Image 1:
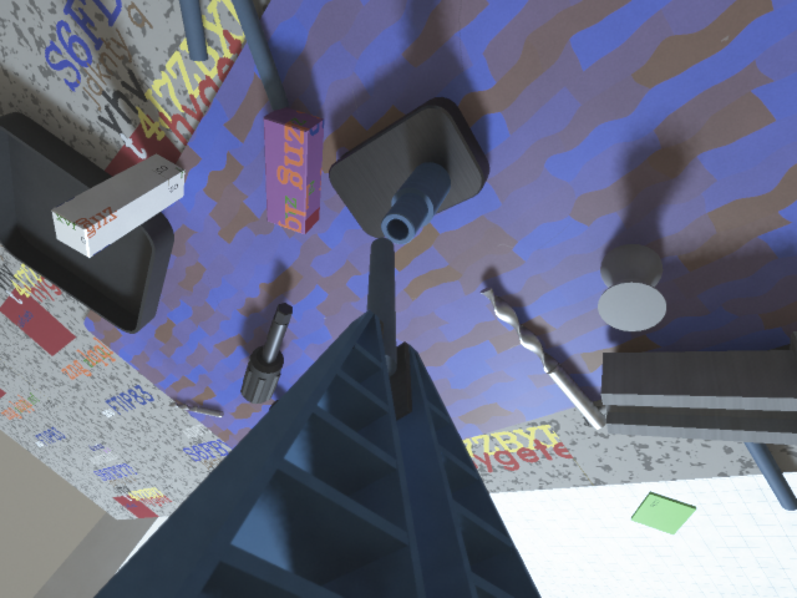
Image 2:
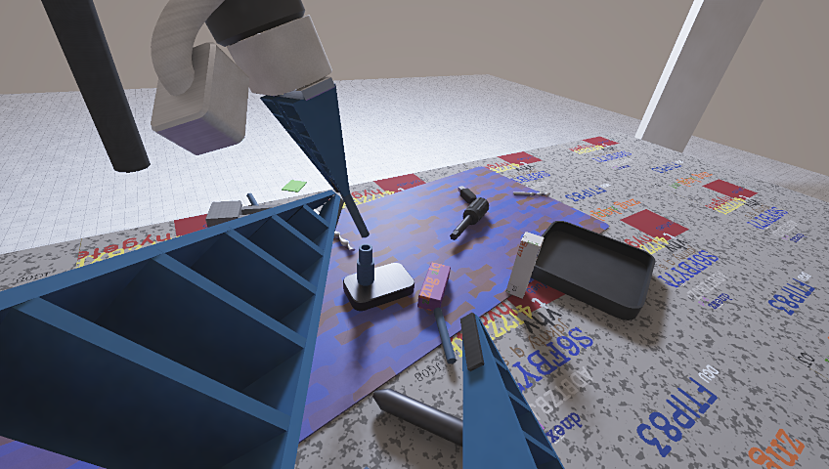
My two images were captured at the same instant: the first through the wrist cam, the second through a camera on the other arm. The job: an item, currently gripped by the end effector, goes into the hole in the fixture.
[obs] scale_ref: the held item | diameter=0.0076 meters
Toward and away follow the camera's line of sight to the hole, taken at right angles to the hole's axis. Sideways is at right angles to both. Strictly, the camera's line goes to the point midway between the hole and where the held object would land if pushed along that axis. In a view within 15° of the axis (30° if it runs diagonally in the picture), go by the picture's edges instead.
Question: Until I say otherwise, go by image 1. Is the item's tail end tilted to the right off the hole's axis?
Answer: Yes
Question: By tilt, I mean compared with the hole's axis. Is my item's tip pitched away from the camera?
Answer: Yes.
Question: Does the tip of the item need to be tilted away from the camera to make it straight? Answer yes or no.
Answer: no
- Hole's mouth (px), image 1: (397, 229)
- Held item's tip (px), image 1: (382, 248)
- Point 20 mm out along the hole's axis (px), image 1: (375, 261)
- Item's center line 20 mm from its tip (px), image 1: (381, 282)
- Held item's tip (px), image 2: (365, 235)
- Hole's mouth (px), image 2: (365, 247)
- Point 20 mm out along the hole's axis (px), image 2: (365, 228)
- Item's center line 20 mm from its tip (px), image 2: (356, 216)
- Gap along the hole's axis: 13.7 mm
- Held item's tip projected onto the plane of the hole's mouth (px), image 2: (365, 248)
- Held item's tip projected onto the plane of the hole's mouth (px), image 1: (397, 227)
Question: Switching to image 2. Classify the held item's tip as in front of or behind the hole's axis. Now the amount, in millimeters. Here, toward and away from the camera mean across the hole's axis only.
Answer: 0.9 mm in front
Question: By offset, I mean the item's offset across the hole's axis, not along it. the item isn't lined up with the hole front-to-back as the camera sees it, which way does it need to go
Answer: back, away from the camera
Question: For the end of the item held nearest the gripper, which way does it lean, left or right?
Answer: left
